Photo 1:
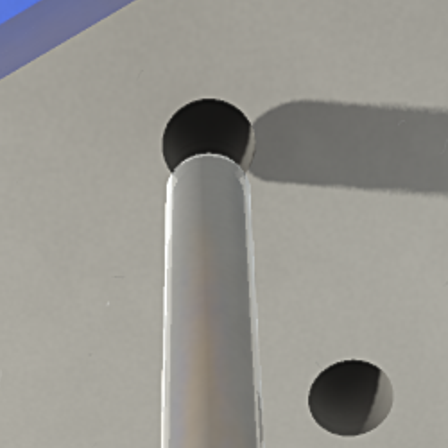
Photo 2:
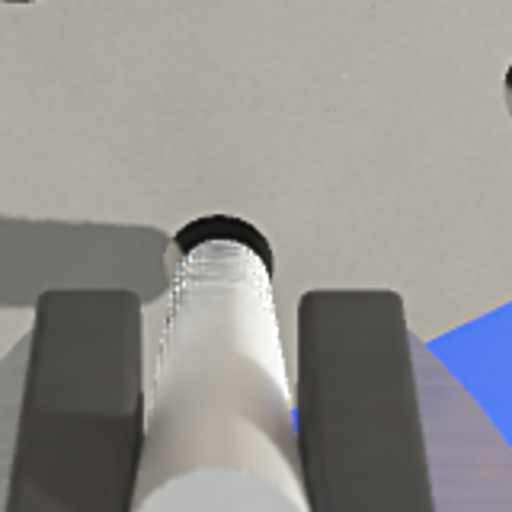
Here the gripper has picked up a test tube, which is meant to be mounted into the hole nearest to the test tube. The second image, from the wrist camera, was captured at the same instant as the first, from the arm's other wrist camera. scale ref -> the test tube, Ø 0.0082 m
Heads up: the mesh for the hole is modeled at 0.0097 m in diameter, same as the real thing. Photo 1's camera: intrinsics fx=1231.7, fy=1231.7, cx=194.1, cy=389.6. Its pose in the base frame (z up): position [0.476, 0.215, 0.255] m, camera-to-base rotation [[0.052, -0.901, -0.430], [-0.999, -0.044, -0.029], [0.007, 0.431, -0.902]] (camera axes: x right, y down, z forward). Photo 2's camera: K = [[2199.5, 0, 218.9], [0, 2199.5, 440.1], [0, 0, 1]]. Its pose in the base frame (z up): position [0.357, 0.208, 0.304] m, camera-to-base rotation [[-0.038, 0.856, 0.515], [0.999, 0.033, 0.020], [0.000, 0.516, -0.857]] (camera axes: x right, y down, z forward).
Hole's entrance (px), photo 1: (208, 145)
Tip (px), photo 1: (208, 184)
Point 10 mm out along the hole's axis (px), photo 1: (210, 171)
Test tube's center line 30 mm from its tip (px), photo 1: (212, 405)
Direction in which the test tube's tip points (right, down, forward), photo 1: [0.00, -0.71, 0.70]
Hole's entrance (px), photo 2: (219, 264)
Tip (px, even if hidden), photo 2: (220, 286)
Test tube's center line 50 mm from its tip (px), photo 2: (220, 383)
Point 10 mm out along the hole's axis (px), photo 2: (218, 317)
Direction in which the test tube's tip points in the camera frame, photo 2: [0.00, -0.19, 0.98]
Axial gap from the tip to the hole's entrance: 7.9 mm
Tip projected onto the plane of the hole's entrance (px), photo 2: (220, 245)
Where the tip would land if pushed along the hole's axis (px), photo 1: (206, 163)

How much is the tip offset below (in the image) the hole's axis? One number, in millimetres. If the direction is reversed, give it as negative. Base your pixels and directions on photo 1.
1.9

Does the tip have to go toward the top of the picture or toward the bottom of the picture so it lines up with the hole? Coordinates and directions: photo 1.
Up

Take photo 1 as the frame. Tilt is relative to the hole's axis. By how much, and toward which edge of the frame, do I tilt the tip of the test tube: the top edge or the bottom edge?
20° toward the bottom edge

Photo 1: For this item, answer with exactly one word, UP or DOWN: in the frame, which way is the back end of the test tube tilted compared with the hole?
DOWN

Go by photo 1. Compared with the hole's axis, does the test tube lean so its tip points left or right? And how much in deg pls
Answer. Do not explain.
0 deg

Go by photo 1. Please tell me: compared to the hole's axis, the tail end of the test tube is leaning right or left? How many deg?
0 deg
